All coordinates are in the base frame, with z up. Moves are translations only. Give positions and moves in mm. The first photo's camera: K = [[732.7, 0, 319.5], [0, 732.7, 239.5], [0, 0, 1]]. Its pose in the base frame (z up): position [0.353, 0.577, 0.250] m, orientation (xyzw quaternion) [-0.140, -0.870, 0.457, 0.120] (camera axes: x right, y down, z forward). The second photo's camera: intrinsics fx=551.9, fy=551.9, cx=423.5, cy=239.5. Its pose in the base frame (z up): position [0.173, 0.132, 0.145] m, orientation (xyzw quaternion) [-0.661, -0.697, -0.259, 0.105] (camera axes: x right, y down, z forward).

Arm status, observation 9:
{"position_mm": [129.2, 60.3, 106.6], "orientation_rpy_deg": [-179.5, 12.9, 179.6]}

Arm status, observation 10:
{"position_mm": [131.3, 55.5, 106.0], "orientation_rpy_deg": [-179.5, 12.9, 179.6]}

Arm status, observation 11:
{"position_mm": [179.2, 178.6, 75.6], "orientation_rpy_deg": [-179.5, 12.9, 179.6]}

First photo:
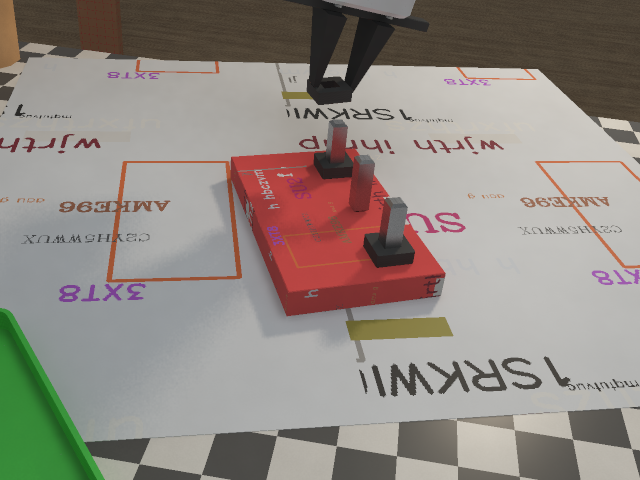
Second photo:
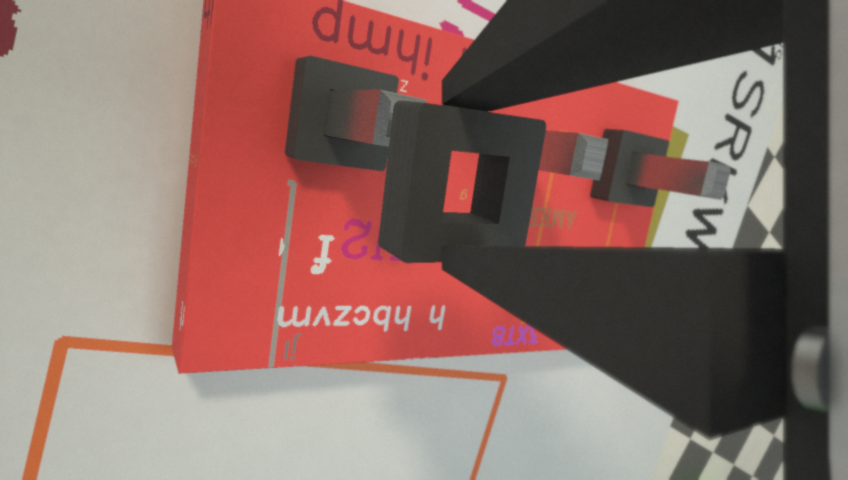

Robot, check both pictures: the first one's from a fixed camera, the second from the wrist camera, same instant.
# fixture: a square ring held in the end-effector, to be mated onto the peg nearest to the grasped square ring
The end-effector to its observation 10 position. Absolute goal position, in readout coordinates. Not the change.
[131.3, 55.5, 106.0]
